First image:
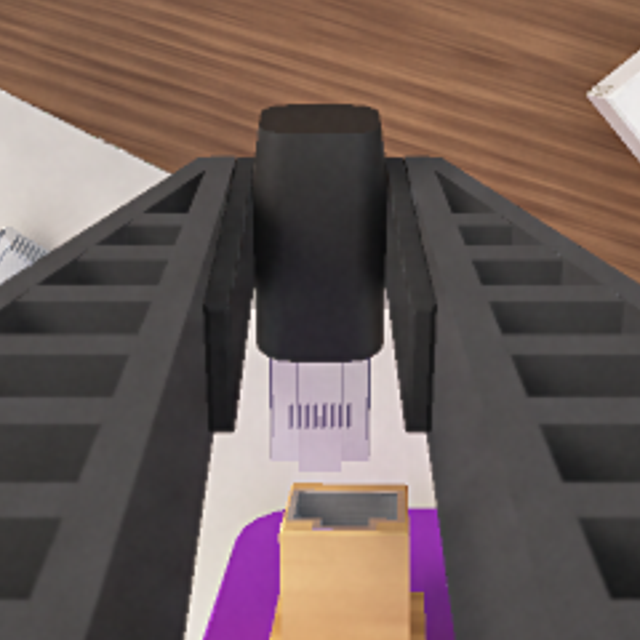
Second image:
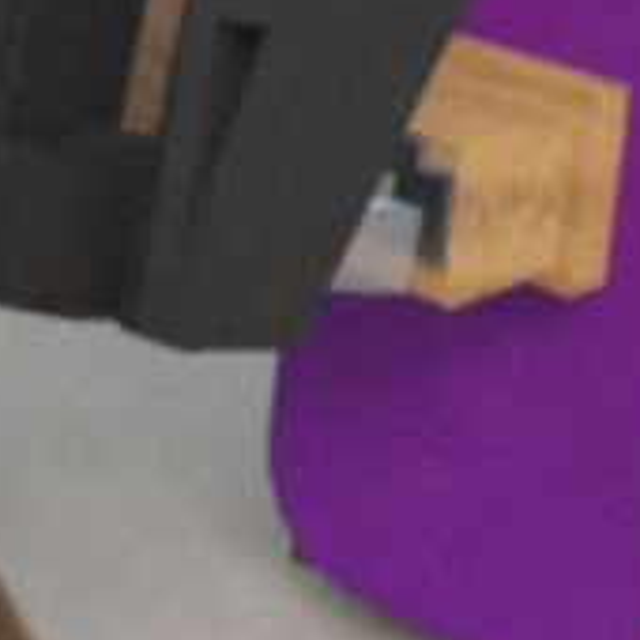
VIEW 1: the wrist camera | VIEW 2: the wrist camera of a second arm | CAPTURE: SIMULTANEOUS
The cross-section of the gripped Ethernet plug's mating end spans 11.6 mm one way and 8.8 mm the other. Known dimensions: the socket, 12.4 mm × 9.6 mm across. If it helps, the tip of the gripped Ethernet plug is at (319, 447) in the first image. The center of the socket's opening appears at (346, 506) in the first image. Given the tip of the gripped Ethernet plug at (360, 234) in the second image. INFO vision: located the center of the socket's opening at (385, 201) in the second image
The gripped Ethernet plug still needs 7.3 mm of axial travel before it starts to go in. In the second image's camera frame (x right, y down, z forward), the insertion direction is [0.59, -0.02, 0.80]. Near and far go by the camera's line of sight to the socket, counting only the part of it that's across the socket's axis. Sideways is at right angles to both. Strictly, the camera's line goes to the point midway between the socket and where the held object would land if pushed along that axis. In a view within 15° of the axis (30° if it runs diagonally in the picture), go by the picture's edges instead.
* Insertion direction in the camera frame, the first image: [0.02, 0.99, 0.15]
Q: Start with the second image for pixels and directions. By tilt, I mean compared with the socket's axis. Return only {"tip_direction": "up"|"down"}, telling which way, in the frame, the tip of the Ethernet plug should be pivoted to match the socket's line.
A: {"tip_direction": "up"}
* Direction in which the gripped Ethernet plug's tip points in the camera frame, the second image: [0.58, 0.20, 0.79]
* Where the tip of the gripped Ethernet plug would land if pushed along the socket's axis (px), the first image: (321, 504)
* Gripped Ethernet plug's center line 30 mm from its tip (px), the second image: (107, 222)
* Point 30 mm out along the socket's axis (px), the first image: (343, 264)
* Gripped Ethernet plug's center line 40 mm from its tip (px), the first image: (319, 131)
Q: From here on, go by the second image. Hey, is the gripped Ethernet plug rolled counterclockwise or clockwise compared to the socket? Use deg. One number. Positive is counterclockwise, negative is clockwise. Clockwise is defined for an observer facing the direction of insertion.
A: +4
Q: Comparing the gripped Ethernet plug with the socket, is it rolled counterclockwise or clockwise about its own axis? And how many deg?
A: Counterclockwise, 4°
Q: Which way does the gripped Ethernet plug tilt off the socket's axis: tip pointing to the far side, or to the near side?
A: Far side
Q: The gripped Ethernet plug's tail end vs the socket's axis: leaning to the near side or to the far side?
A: Near side
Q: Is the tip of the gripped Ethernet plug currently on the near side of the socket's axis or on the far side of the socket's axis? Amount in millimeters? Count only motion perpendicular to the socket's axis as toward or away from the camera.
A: Near side, 2.5 mm
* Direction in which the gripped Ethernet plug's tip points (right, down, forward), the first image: [0.00, 0.93, 0.37]
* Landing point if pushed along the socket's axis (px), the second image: (414, 216)
